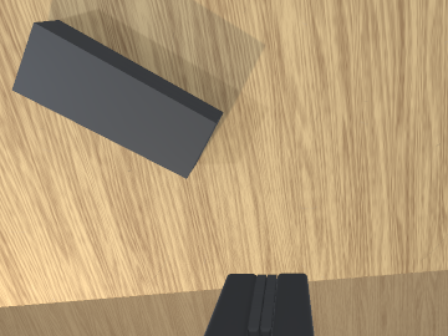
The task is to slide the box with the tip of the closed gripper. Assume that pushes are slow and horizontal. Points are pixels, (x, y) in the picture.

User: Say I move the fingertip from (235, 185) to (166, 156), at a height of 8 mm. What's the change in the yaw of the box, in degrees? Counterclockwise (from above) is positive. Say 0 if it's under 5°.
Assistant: -13
